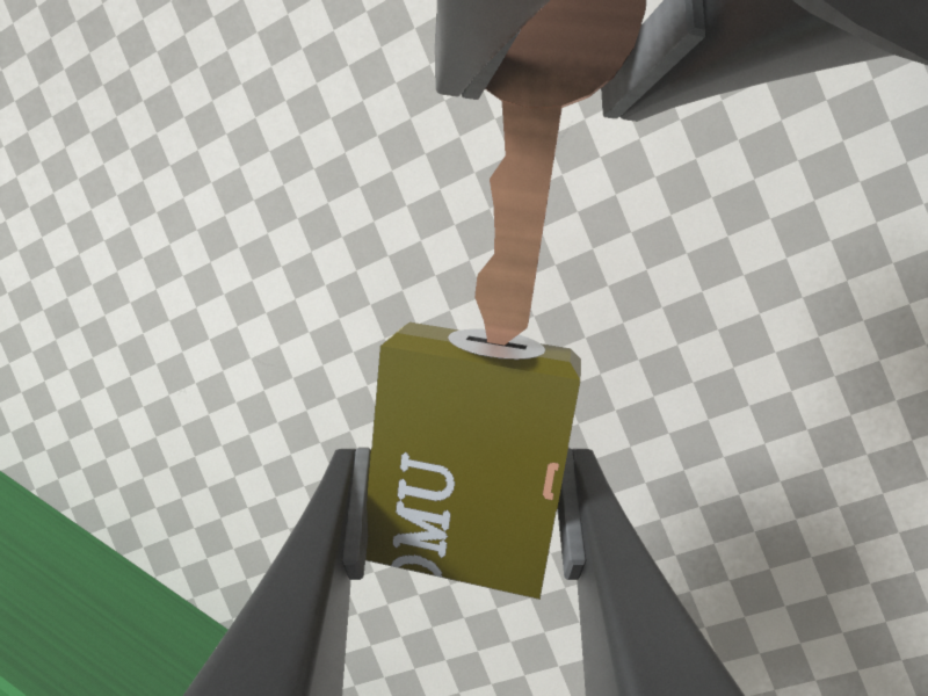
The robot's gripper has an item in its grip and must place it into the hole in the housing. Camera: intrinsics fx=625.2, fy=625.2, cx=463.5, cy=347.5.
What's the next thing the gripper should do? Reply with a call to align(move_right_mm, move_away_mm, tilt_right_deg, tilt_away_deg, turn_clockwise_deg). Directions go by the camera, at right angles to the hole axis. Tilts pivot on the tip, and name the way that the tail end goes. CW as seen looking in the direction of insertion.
align(0.0, 0.0, 0, 0, 0)
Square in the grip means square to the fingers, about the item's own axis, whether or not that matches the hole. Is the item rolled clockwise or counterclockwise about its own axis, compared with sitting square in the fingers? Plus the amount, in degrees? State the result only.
clockwise, 27°
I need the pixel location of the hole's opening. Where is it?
x=496, y=342
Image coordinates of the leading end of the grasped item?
x=496, y=342
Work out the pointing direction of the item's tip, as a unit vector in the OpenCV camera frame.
[-0.12, 0.95, 0.28]
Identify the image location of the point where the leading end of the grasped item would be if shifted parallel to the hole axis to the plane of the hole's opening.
x=496, y=343
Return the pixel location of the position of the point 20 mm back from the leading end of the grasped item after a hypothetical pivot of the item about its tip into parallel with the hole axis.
x=516, y=203
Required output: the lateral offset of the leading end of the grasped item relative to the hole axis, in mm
0 mm
